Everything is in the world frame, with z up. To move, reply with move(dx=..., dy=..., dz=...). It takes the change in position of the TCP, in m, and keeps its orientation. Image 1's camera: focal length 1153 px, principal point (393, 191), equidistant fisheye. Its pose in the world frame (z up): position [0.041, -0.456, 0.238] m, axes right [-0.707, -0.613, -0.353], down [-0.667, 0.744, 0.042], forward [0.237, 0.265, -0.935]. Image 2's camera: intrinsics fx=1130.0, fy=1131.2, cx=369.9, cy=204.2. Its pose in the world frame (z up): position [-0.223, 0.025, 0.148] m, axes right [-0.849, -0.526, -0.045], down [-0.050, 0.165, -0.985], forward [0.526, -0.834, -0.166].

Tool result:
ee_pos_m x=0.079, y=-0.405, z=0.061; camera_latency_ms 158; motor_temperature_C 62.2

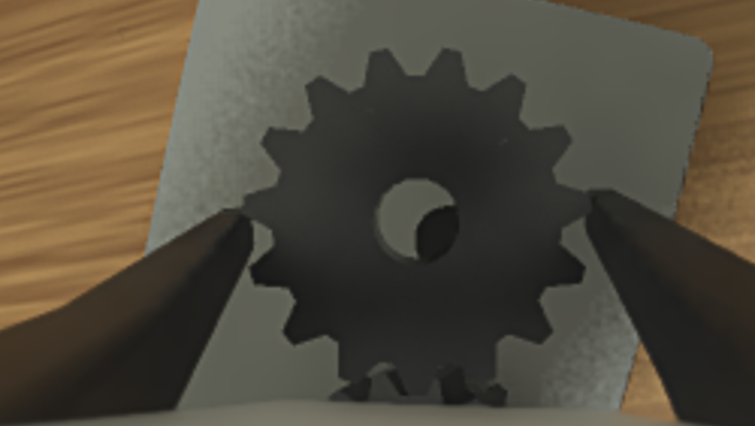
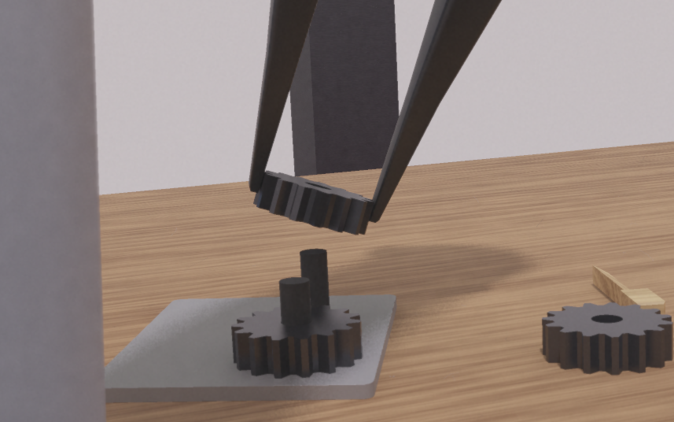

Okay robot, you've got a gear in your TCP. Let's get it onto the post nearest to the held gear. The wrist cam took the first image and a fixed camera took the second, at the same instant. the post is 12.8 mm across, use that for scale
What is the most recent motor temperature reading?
62.2 C
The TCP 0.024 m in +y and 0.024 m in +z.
move(dx=0.000, dy=0.024, dz=0.024)
